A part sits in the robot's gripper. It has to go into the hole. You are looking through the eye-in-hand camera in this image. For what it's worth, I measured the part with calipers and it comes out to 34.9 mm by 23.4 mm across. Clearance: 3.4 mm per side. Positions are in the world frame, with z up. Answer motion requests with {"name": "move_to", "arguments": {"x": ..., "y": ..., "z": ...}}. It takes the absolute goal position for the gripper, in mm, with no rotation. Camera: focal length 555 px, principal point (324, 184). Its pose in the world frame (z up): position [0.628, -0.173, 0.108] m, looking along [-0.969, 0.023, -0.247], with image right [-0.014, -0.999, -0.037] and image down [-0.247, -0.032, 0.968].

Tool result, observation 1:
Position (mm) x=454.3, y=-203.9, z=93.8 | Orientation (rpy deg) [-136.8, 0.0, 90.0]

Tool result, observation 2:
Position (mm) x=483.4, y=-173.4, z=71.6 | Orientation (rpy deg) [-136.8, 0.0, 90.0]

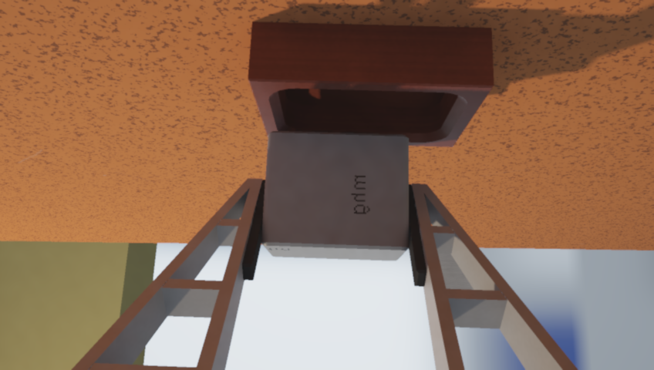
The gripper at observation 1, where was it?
x=454.3, y=-203.9, z=93.8
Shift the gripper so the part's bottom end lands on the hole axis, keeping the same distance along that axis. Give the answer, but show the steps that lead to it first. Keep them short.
Now at x=483.4, y=-173.4, z=71.6
Move by x=10.6, y=-6.4, z=0.0
x: 483.4 + 10.6 = 494.0
y: -173.4 - 6.4 = -179.8
z: 71.6 + 0.0 = 71.6
=> {"name": "move_to", "arguments": {"x": 494.0, "y": -179.8, "z": 71.6}}
